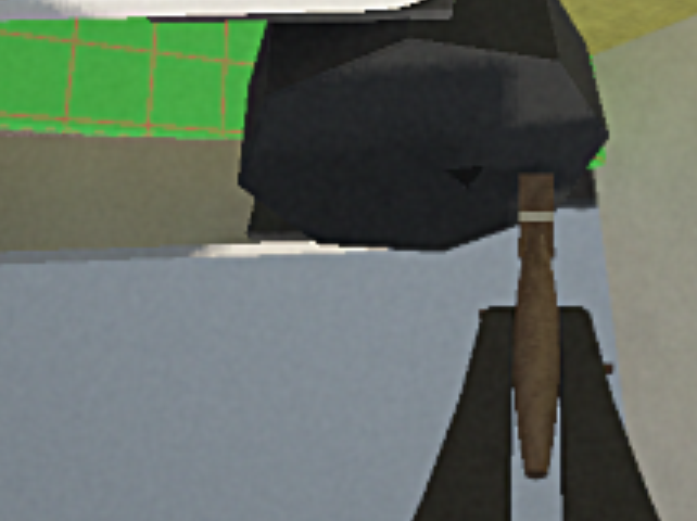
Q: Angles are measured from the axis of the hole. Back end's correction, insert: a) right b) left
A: a
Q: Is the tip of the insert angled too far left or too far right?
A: Too far right
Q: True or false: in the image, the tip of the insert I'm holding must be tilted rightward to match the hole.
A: False
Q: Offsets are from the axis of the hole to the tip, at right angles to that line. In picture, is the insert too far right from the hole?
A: Yes
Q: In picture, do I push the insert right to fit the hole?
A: No
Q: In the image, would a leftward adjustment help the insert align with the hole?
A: Yes
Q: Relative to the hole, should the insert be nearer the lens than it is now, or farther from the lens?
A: Nearer
